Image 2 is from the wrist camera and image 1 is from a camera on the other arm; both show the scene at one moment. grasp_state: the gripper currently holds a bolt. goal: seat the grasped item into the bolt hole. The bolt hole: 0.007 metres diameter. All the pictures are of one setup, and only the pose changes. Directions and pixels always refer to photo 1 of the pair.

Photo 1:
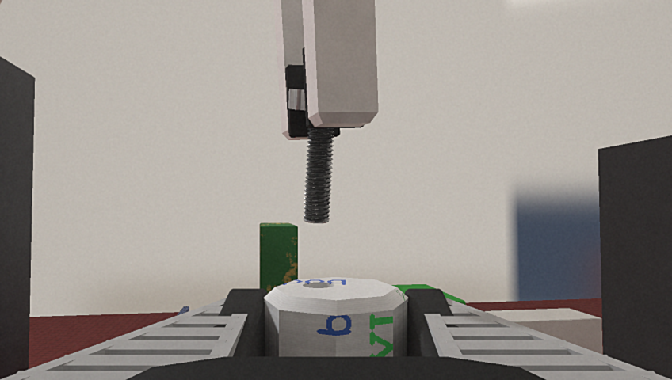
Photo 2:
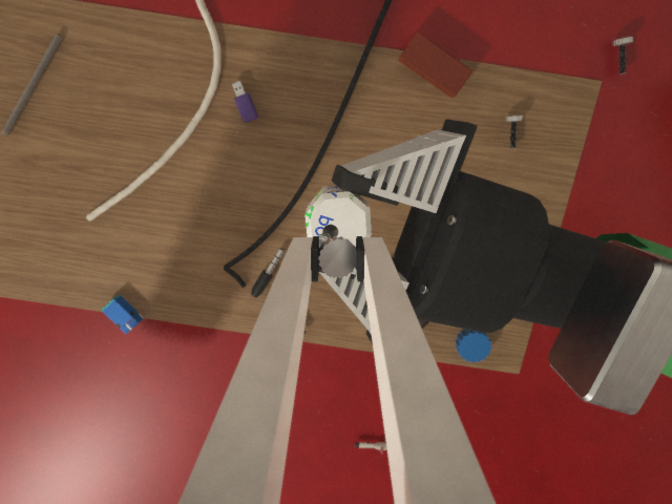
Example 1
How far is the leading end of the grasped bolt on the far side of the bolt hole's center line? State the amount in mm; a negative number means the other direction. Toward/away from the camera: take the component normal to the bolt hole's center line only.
2.4

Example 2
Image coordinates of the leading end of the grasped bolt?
(316, 220)

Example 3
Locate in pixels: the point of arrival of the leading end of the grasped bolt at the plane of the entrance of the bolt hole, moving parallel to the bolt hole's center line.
(316, 283)

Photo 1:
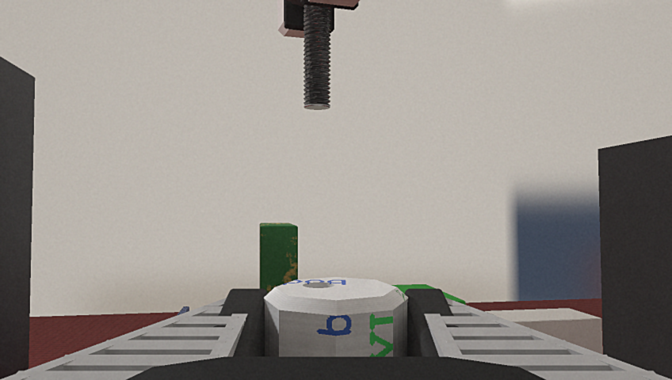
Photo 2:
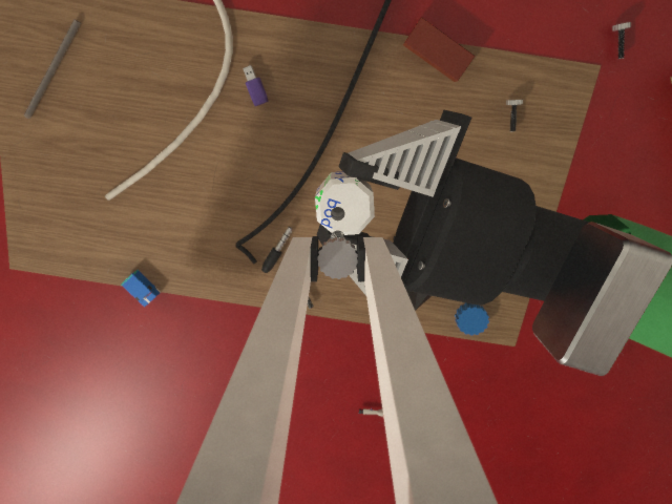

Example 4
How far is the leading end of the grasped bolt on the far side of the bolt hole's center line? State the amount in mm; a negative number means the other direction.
-0.1

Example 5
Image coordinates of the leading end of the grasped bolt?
(317, 107)

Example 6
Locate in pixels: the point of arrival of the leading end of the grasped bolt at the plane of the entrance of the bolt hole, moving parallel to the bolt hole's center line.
(316, 285)

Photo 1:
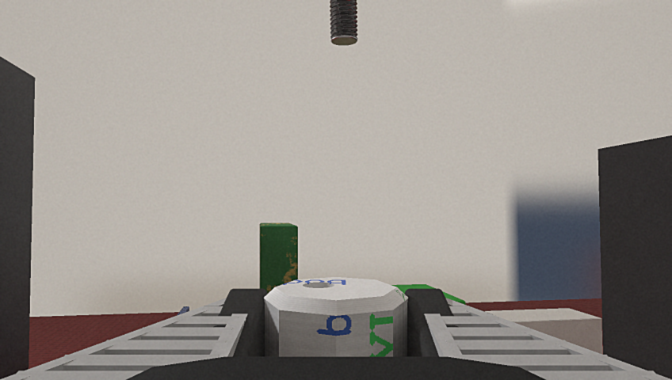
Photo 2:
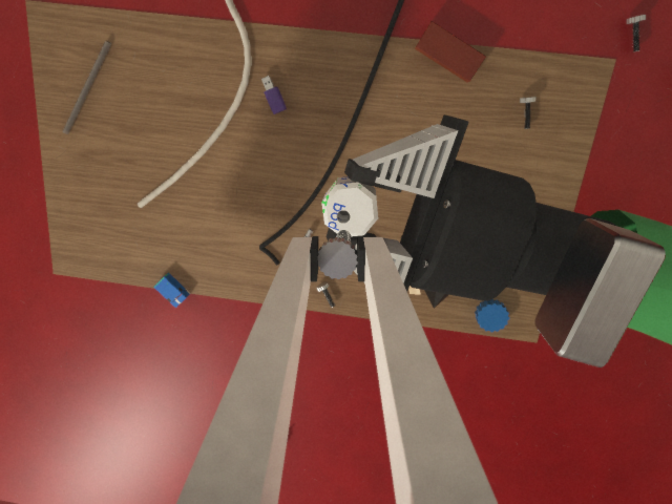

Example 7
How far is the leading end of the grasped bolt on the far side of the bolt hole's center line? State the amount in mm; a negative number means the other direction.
-1.3

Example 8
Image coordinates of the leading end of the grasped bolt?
(344, 41)

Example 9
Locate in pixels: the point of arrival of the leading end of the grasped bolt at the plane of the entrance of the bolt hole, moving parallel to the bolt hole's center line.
(344, 286)

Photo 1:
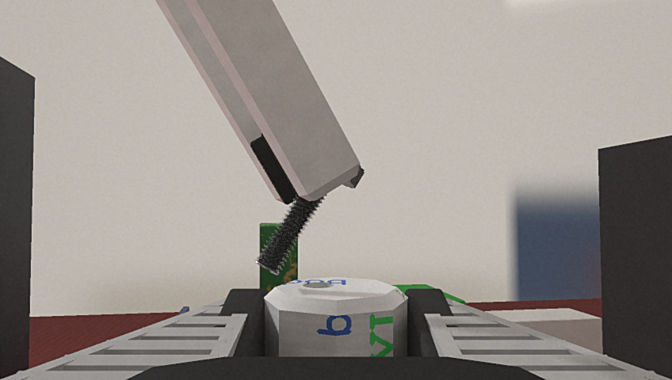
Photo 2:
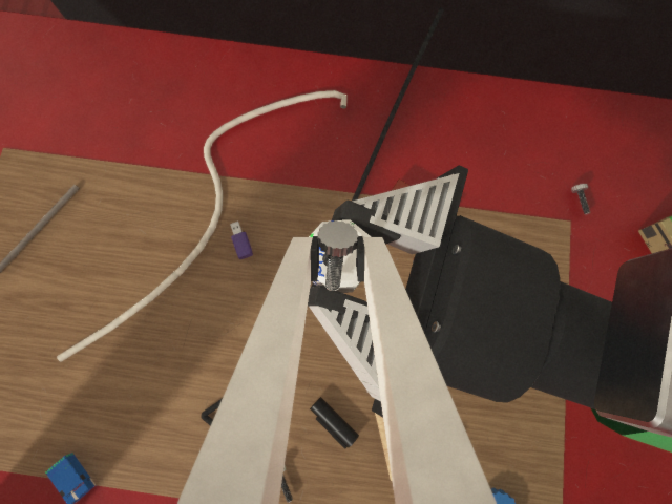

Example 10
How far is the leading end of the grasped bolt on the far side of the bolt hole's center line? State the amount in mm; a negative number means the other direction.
-3.1

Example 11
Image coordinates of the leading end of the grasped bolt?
(266, 268)

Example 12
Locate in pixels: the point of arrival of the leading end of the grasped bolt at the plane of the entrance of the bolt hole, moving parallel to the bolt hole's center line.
(266, 288)
